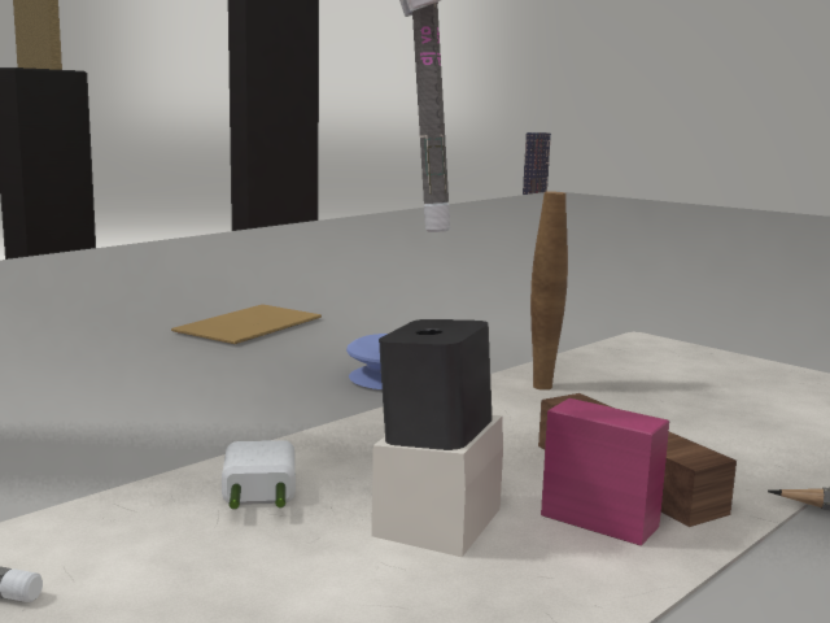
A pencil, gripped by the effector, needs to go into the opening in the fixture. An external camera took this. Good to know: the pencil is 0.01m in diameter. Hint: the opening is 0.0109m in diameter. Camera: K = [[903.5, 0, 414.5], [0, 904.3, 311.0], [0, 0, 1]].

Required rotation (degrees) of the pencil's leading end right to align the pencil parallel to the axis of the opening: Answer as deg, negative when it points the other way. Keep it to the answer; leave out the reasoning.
0
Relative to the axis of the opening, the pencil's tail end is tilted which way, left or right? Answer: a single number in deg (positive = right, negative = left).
0
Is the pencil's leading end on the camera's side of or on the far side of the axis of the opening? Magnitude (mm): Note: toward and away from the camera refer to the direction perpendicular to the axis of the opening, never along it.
Unclear from this view: somewhere between 2.0 mm to the camera's side and 9.0 mm to the far side. A closer look or another angle would help.
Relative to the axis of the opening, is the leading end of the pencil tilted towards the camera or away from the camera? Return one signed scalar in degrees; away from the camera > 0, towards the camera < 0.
-2
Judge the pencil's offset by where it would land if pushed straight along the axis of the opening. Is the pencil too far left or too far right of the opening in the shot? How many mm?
Right, 5.5 mm
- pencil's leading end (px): (438, 231)
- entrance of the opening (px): (429, 331)
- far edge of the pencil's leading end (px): (438, 230)
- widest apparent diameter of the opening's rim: 27 px
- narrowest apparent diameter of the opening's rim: 6 px
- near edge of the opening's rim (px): (429, 334)
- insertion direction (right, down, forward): [0.06, 0.98, 0.19]
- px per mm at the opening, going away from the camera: 0.5
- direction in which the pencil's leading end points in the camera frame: [0.06, 0.99, 0.15]
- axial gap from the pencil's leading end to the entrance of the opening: 40.5 mm
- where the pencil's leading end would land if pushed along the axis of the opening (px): (443, 330)
